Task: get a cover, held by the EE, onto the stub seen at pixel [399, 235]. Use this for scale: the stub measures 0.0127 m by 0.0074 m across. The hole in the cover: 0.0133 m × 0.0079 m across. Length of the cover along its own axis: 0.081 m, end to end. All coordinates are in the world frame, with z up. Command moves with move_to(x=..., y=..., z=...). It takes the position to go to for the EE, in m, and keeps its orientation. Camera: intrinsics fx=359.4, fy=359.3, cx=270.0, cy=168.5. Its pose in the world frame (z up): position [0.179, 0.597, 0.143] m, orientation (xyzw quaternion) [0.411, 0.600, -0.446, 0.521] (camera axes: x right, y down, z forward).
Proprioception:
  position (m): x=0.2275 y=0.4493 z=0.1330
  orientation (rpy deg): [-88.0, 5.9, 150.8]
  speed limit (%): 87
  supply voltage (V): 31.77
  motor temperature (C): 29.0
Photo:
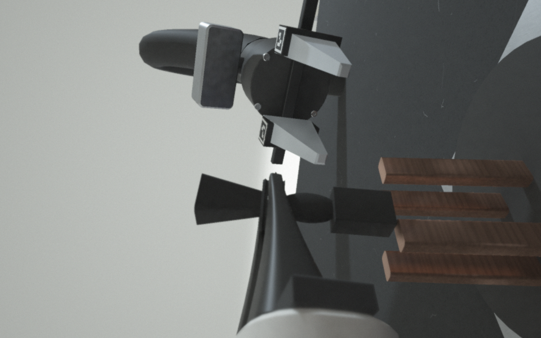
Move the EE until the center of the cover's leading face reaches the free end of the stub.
move_to(x=0.2324, y=0.4593, z=0.1317)
